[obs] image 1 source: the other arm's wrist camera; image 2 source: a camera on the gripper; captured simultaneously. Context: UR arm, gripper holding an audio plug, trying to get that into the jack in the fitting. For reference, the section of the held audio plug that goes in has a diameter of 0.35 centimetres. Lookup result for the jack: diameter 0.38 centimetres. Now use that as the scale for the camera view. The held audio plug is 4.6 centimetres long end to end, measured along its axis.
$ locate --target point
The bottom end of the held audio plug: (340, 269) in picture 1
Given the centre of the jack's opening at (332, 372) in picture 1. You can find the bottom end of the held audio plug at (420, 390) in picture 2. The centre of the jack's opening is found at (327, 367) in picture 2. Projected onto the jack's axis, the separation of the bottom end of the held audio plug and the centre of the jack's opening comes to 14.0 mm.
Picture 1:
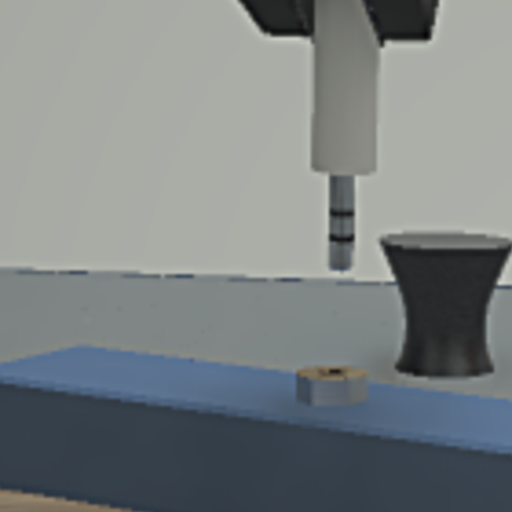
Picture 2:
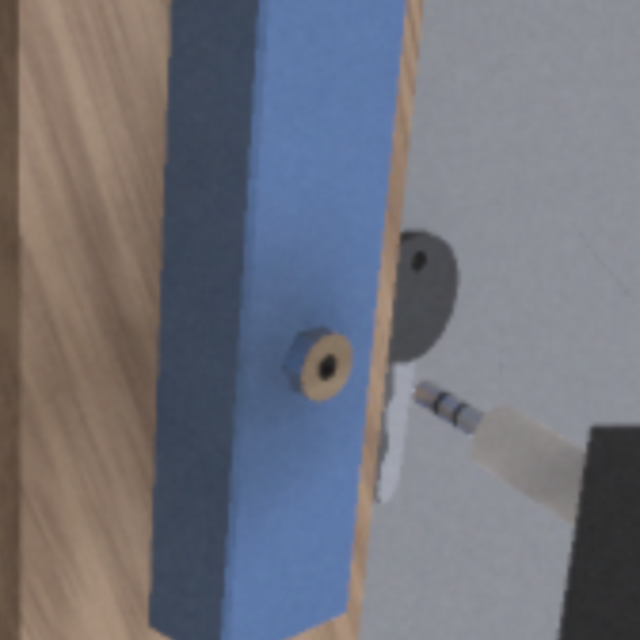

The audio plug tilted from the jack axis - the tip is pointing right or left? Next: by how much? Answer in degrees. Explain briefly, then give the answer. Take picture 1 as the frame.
Tip at (340, 269)
30 mm back along its center line: (346, 50)
If it were straight, that would be at (341, 48)
The difference has a component of 5.3 px right
At about 7.62 px/mm, that's 5.3 / 7.62 = 0.7 mm
Its back end leans asin(0.7 / 30) = 1° that way, so its tip points left
=> 1° left
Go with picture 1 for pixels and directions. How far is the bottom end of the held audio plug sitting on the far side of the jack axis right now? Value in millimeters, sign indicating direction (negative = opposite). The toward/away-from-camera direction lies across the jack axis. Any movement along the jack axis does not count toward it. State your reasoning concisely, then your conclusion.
Picture 1: tip at (340, 269), jack at (332, 372)
Picture 2: tip at (420, 390), jack at (327, 367)
Let g be the gap along the axis, d the offset away from picture 1's camera, and s the offset to the right in picture 1
s ≈ 1.0 mm
In picture 1 it looks 14.3 mm out along the axis: 0.98 g + 0.2 d = 14.3
In picture 2 it looks -2.3 mm across the axis (down is positive): -0.87 d + 0.5 s = -2.3
Solving: g = 13.9 mm, d = 3.2 mm
=> 3.2
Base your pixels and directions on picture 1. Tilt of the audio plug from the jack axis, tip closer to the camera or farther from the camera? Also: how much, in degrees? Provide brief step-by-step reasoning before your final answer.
If it were straight, the audio plug would be seen about 82° from end-on
It's seen about 76° from end-on
Its back end leans 82 - 76 = 6° closer to the camera, so its tip points farther from the camera
=> 6° farther
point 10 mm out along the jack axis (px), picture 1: (332, 301)
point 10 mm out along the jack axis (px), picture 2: (381, 391)
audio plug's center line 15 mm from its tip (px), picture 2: (500, 438)
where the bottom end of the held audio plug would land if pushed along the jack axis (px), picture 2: (345, 357)
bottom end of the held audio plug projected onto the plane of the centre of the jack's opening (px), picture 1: (339, 368)
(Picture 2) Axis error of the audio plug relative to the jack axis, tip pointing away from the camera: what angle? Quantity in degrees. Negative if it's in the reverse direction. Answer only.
2
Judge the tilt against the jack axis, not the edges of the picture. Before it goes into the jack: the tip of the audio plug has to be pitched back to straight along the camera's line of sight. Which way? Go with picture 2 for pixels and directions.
Toward the lens
